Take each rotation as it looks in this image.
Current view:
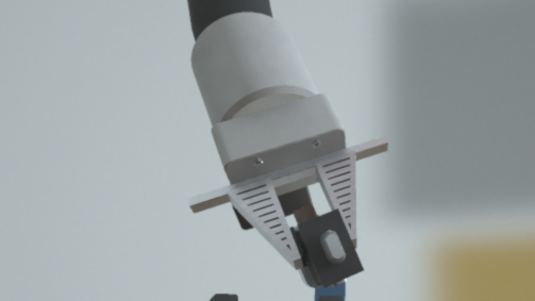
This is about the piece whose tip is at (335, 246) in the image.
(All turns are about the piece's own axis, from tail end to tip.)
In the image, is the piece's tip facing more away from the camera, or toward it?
Toward
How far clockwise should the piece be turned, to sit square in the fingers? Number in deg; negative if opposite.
3
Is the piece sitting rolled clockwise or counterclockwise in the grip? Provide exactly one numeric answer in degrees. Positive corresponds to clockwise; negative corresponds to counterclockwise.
-3
